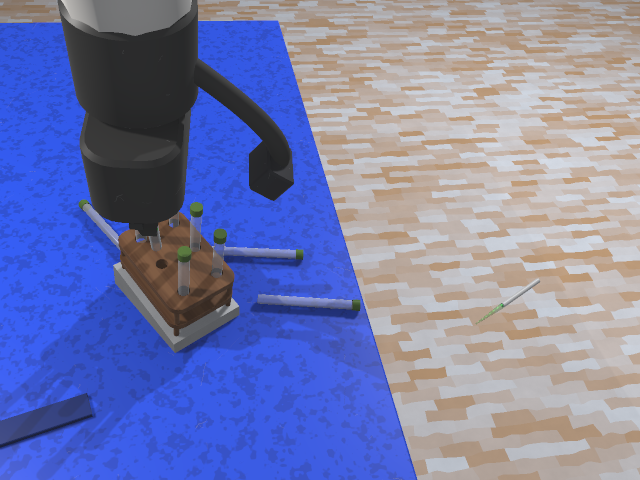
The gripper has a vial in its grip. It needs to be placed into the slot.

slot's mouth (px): [161, 263]
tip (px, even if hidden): [156, 246]
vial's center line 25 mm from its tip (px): [154, 237]
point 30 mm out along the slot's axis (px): [161, 243]
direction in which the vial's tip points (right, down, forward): [-0.18, 0.32, 0.93]
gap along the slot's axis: 10.7 mm
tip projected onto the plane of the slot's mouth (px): [156, 253]
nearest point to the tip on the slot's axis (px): [161, 256]
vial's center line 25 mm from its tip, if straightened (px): [156, 229]

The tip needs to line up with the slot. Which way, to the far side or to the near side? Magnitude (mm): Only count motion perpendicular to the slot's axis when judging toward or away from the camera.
near side, 11.6 mm

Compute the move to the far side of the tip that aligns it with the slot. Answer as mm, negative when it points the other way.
-11.6

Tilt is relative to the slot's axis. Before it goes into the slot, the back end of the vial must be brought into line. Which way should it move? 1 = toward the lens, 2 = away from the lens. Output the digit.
2

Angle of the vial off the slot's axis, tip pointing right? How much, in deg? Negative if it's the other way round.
3

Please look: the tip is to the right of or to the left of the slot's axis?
left

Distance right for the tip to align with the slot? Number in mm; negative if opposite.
4.3
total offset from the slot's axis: 12.3 mm
